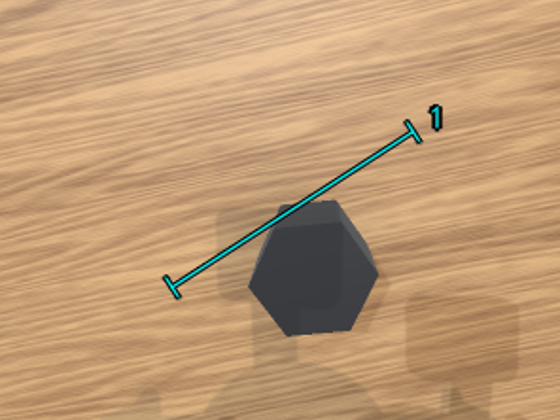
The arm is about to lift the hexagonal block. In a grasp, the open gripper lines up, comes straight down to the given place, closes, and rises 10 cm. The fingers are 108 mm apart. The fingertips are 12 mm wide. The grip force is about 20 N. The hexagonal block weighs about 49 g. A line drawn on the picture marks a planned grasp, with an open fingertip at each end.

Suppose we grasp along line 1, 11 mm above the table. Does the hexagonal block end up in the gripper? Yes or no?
No
